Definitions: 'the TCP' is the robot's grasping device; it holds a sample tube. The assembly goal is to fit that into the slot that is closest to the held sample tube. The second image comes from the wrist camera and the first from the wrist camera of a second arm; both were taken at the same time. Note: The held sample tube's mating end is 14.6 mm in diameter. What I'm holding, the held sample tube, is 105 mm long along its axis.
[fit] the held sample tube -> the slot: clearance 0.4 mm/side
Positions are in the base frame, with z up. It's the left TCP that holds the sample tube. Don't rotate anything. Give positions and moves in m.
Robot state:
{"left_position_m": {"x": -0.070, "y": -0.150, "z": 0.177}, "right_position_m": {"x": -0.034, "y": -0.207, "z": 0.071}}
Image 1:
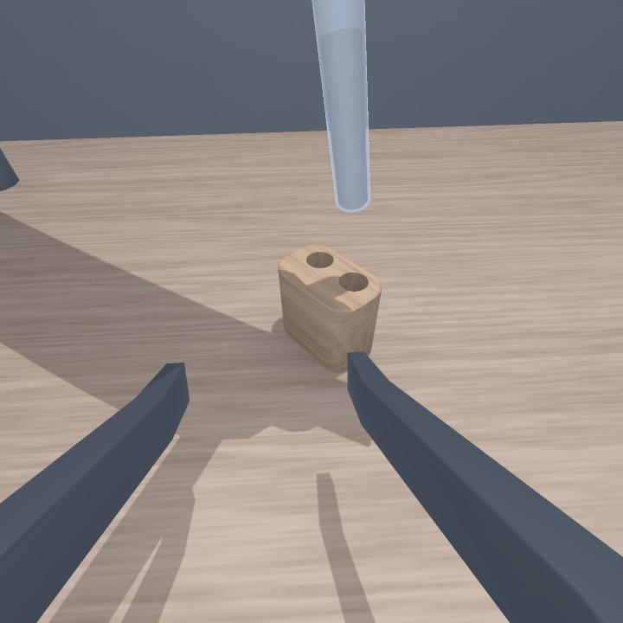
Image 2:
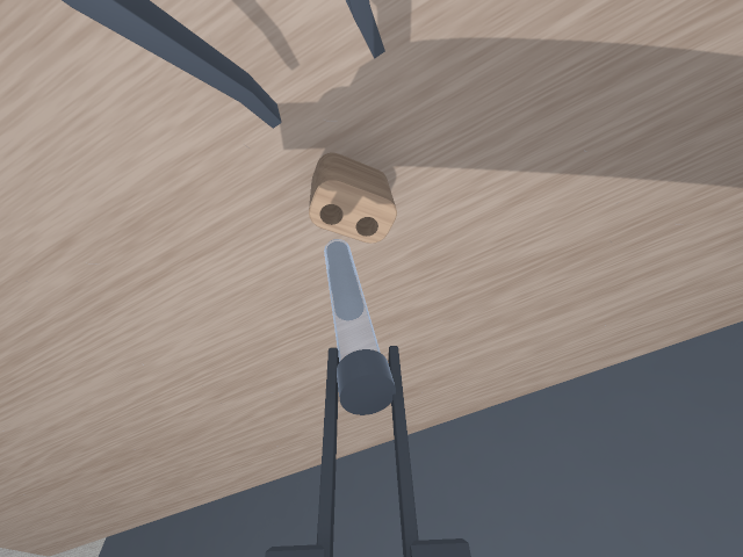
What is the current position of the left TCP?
{"x": -0.070, "y": -0.150, "z": 0.177}
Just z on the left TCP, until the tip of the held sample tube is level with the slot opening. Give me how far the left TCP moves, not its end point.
{"x": 0.000, "y": 0.000, "z": -0.043}
